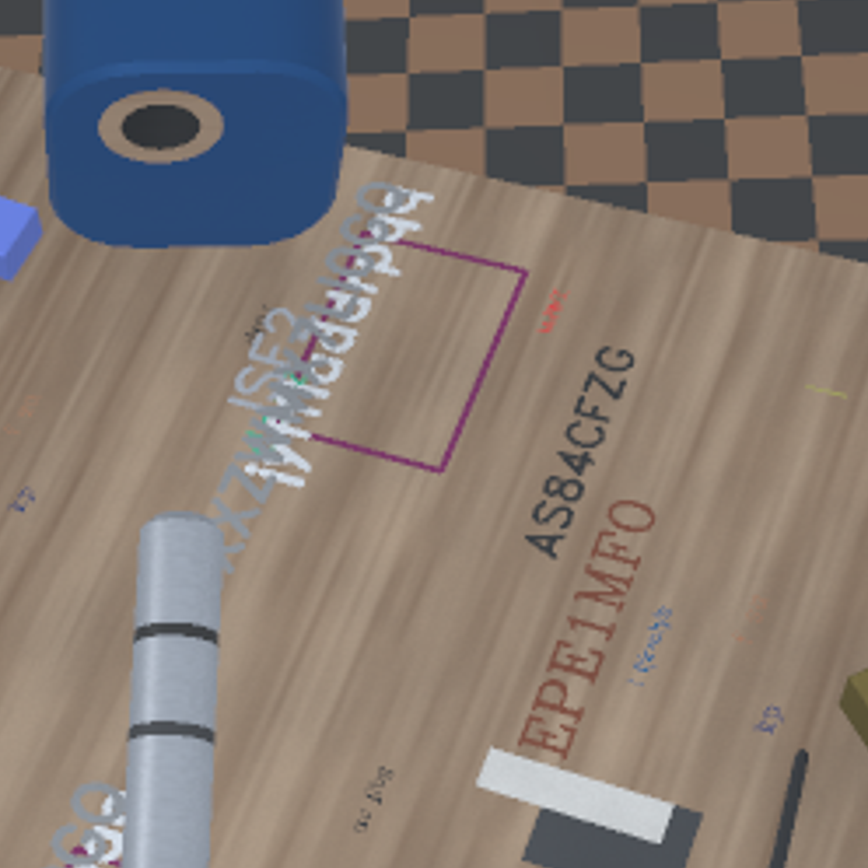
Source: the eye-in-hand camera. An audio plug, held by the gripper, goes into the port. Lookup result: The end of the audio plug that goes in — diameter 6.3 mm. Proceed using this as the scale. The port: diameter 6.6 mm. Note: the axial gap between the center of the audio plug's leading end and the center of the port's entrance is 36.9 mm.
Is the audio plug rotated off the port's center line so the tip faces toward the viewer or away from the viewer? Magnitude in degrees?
4.0 degrees toward
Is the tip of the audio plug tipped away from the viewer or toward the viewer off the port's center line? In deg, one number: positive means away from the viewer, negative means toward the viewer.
-4.0
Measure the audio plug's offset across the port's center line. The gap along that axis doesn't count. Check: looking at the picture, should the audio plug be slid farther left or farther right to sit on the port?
Farther left
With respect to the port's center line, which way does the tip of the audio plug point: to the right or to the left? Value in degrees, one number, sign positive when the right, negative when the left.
3.7
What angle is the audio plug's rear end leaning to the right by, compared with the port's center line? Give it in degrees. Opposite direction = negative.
-3.7
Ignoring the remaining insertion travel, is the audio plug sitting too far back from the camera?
No.
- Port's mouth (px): (160, 127)
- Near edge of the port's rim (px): (160, 103)
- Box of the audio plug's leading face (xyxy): [153, 510, 211, 530]
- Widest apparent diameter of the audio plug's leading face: 58 px
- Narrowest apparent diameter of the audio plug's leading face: 20 px
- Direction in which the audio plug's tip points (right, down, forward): [0.06, -0.97, 0.24]
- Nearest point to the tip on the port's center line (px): (167, 539)
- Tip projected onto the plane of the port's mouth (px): (174, 102)
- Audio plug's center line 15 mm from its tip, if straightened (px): (185, 708)
